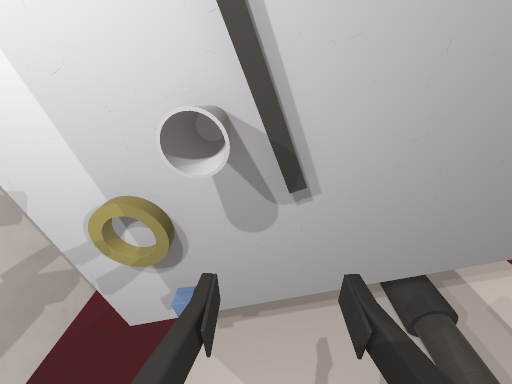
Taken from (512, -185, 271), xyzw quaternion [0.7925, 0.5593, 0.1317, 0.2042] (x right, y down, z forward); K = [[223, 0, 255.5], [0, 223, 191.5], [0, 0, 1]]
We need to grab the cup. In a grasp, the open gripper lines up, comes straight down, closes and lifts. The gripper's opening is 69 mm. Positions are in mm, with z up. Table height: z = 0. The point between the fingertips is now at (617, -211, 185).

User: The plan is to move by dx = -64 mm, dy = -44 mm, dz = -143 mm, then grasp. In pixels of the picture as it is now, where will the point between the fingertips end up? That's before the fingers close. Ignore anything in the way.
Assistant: (211, 140)

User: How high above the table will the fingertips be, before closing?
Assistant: 41 mm

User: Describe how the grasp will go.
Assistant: A finger hits the cup on the way in.

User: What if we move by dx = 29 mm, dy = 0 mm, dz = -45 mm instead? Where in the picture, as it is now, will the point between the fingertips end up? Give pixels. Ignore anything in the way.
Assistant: (286, 263)

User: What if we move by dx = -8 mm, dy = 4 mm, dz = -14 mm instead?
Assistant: (280, 257)
